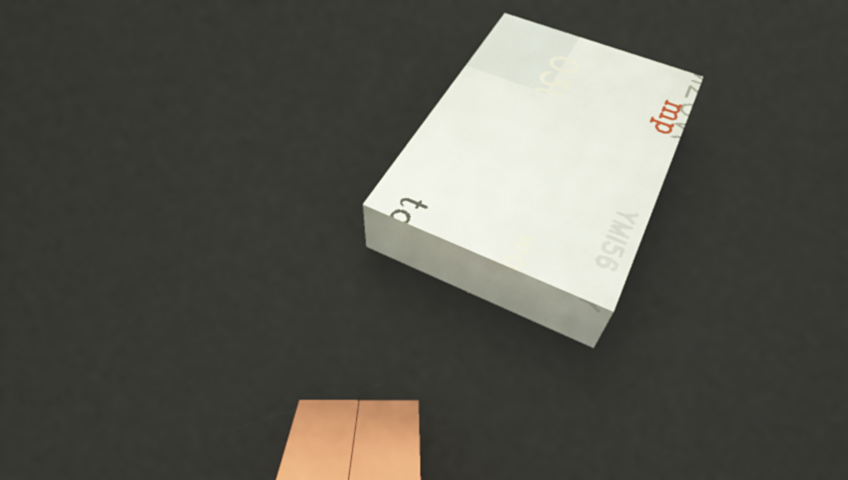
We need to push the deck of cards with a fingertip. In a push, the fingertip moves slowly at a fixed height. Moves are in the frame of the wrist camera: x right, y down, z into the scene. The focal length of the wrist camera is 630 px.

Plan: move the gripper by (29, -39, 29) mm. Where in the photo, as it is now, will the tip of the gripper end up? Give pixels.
(481, 238)

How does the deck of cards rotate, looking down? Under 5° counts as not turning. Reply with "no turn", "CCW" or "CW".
no turn

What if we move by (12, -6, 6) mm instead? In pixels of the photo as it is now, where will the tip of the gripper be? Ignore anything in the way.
(415, 384)
